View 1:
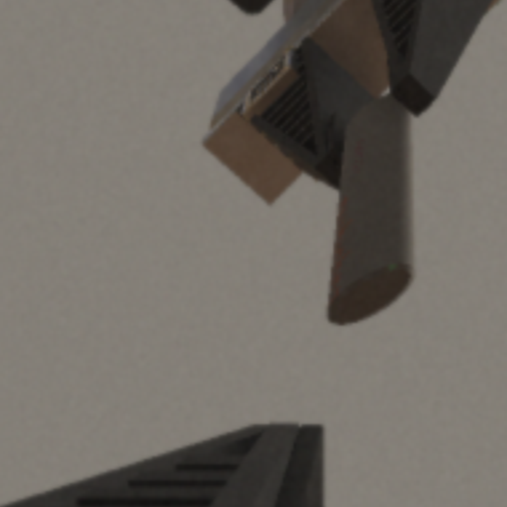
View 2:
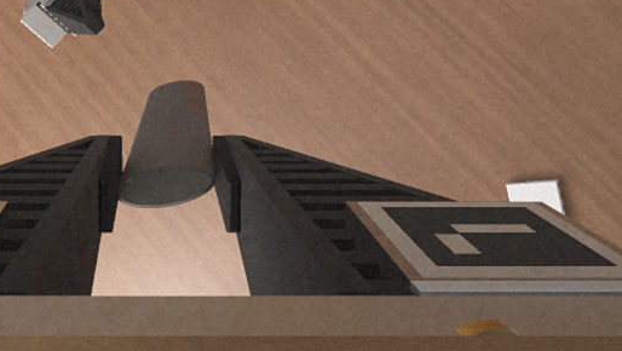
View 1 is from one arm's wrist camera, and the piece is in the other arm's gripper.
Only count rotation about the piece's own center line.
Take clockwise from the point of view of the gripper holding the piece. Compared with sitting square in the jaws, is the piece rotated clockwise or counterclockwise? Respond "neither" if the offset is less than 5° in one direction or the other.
Counterclockwise
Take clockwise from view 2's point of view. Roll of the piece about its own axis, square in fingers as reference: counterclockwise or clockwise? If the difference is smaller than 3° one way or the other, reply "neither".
Counterclockwise
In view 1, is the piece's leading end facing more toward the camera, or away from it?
Toward
